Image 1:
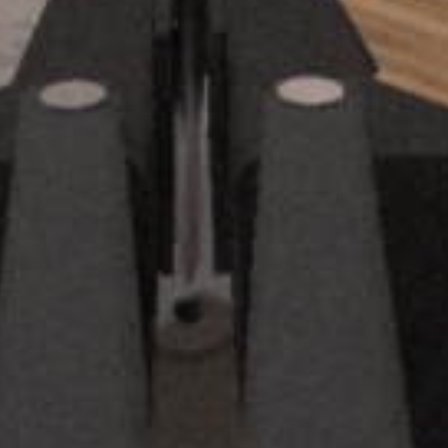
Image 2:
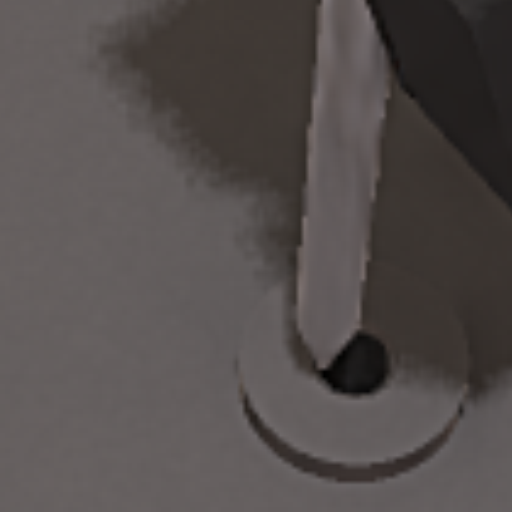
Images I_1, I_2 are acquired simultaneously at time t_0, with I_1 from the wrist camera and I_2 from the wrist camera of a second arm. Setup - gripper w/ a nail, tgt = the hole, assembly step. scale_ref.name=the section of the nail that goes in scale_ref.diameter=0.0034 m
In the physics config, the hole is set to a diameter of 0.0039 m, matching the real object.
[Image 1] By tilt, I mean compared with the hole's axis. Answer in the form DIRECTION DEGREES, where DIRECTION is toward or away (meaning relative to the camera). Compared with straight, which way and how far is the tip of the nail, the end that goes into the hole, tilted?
away 2
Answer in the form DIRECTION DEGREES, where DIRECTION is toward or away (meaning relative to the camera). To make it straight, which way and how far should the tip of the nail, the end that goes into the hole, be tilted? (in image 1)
toward 2
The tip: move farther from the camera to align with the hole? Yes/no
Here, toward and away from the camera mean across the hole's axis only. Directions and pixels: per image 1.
no
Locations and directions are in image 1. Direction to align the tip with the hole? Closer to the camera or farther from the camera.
closer
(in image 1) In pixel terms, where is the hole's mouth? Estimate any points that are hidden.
(189, 309)
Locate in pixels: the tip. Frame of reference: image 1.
(188, 283)
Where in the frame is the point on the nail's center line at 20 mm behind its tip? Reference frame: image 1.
(189, 162)
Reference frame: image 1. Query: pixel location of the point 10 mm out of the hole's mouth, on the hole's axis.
(187, 248)
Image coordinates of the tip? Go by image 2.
(322, 366)
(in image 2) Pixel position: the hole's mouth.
(354, 359)
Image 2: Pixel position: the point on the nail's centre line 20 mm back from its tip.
(344, 153)
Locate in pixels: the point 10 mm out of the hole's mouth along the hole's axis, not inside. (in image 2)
(362, 268)
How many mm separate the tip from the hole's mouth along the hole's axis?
1.8 mm
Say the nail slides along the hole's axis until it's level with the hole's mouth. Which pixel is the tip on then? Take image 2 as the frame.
(321, 381)
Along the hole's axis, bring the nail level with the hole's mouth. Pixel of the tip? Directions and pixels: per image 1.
(188, 294)
